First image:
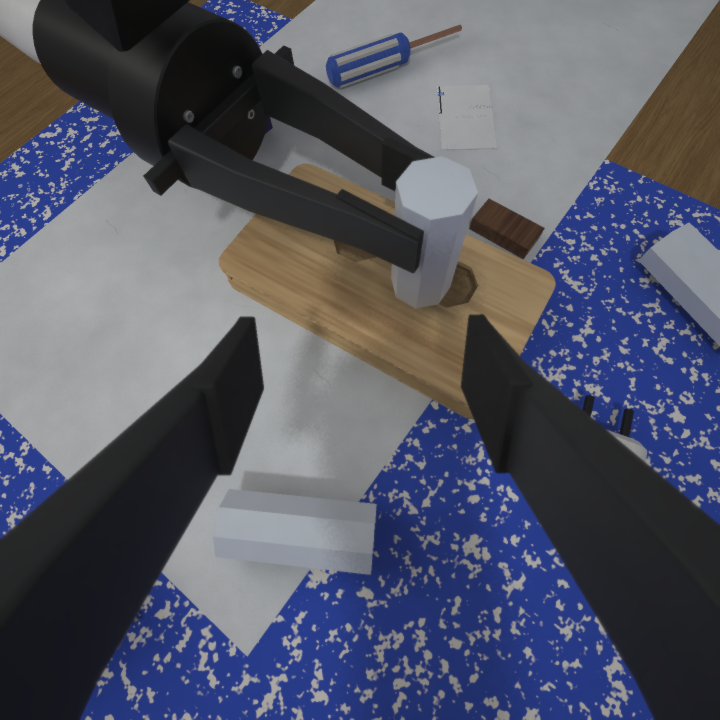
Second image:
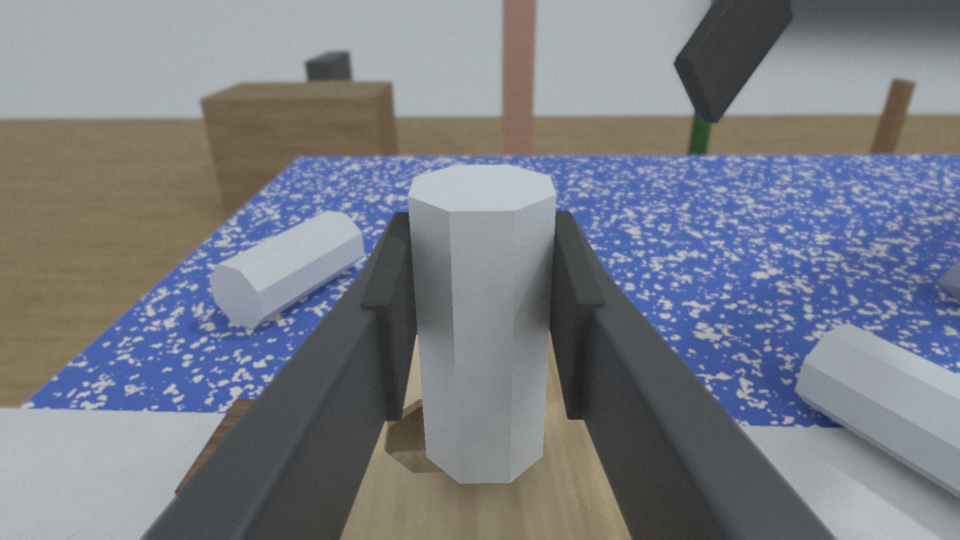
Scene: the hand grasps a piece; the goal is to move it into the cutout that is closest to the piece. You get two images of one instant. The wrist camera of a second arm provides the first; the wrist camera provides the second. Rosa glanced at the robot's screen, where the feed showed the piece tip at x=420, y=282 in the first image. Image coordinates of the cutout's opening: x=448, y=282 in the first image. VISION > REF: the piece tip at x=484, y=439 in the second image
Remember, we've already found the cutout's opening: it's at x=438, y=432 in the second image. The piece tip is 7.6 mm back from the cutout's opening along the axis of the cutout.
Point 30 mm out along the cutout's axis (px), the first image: x=458, y=248
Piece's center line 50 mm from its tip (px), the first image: x=431, y=218
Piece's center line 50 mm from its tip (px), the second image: x=482, y=265
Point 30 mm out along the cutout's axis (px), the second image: x=432, y=343
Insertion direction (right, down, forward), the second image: [0.01, 0.89, 0.45]
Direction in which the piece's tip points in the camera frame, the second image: [0.01, 0.89, 0.45]
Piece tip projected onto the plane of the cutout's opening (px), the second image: x=484, y=461
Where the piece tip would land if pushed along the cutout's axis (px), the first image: x=419, y=290
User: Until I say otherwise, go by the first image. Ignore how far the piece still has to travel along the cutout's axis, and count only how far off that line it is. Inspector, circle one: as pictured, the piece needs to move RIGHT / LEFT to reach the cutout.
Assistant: Right
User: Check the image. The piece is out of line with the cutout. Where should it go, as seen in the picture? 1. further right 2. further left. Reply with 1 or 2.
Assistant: 1
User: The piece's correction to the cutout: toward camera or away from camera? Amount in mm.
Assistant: Away from camera, 8.5 mm.
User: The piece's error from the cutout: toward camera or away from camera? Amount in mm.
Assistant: Toward camera, 8.5 mm.
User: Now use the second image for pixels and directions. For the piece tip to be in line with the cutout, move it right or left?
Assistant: Left
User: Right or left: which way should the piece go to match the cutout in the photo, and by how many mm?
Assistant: Left, 12.3 mm
